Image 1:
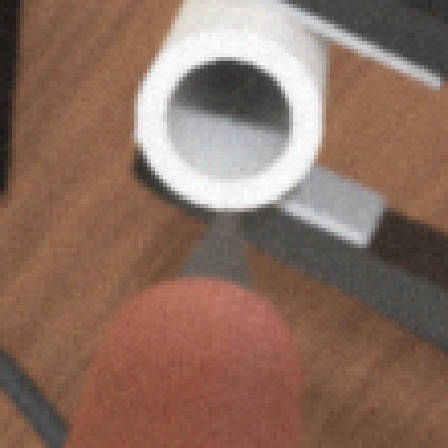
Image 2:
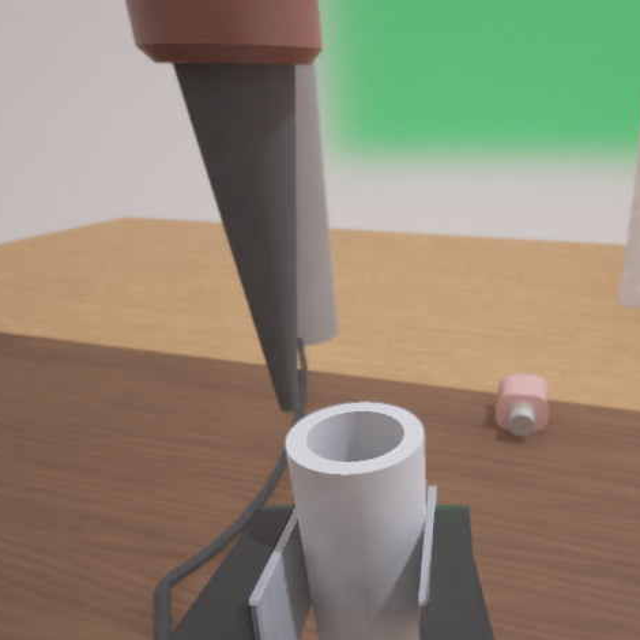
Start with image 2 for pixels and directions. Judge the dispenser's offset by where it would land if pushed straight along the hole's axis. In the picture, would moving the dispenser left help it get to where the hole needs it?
No
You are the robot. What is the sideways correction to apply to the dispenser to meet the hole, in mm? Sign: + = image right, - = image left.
+6 mm
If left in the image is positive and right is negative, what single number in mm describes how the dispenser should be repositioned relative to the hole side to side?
-6 mm
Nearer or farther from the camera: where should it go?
farther
